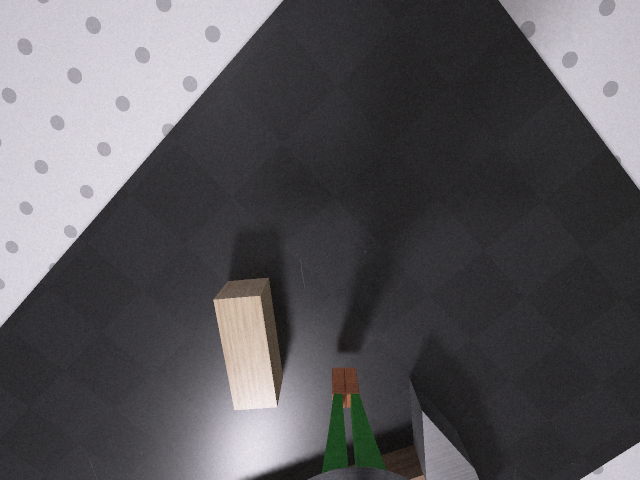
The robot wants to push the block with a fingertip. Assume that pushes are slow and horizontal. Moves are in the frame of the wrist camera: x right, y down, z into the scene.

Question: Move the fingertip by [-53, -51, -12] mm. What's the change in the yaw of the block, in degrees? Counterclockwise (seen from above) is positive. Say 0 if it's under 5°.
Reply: 22
